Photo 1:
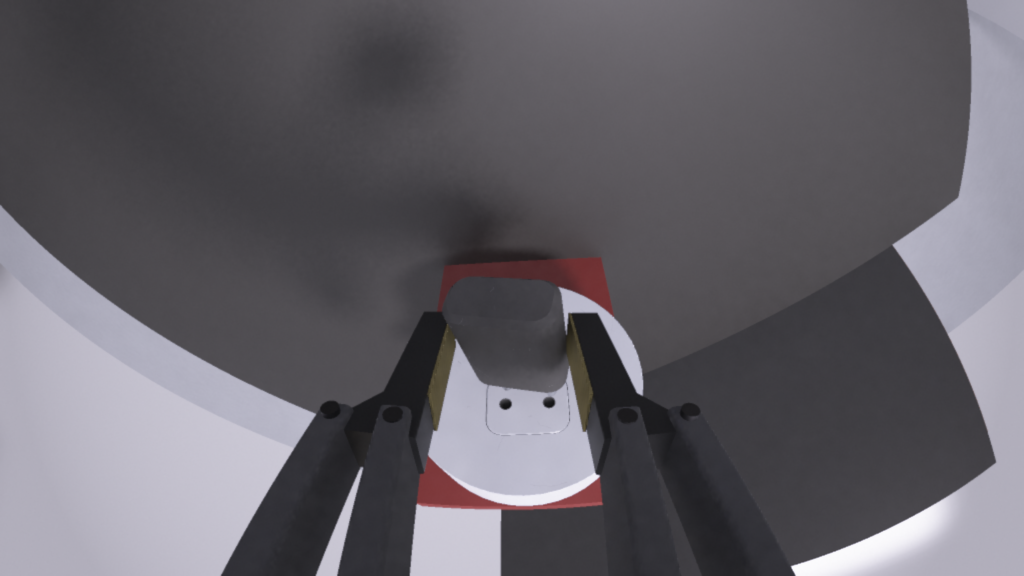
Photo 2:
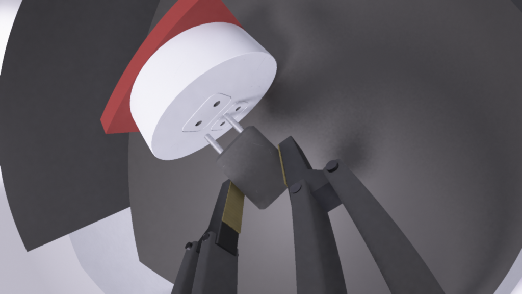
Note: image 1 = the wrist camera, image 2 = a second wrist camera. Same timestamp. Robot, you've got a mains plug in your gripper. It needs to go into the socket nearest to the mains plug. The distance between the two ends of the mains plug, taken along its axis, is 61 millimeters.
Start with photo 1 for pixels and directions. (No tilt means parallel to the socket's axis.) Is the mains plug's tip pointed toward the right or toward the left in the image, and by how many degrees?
Toward the right, 6°
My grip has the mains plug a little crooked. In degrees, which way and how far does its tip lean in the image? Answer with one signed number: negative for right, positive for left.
-6°
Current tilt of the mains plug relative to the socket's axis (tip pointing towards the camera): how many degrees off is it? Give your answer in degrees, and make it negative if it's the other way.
1
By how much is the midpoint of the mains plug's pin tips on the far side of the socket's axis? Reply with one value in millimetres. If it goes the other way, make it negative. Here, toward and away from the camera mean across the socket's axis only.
2.5
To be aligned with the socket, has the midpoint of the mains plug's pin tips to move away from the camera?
No
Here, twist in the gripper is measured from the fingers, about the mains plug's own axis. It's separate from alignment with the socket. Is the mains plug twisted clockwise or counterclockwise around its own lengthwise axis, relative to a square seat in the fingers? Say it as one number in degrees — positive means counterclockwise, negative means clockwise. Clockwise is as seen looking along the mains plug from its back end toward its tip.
-13
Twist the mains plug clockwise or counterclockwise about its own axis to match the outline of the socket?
Counterclockwise
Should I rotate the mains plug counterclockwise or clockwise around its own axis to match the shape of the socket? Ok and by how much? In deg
13° counterclockwise
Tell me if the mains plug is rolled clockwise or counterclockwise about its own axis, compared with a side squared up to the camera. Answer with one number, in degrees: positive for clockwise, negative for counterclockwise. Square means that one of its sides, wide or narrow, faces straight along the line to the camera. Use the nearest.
28
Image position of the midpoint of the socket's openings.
[527, 403]
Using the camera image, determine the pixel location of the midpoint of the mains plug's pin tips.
[529, 389]
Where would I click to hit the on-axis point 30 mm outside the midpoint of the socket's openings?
[523, 372]
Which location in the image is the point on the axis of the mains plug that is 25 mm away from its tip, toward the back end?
[519, 360]
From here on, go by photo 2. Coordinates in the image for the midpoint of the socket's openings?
[207, 113]
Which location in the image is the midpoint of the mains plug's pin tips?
[215, 125]
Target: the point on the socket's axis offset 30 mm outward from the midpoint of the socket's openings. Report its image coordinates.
[234, 148]
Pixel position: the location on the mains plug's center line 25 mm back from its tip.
[241, 151]
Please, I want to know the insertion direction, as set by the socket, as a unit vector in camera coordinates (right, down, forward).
[-0.63, -0.77, 0.08]
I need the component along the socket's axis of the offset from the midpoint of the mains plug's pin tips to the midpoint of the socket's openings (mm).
9.0
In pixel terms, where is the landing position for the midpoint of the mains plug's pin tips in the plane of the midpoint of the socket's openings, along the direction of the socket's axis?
[208, 115]
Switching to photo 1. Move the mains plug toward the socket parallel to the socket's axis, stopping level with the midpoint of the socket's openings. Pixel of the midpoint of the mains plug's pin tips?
[529, 397]
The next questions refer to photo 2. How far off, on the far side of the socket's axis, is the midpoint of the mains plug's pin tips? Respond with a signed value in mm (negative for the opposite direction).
2.9
